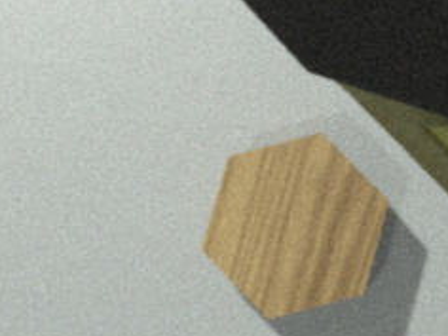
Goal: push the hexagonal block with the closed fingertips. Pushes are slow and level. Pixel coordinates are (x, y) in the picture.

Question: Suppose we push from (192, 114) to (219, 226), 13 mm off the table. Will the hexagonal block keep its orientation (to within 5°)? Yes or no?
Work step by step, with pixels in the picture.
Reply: In the picture, it goes mostly down.
The center of mass is at (298, 226).
The push's line passes left of the center of mass.
Pushing down, left of the center of mass, turns it counterclockwise.
Answer: No
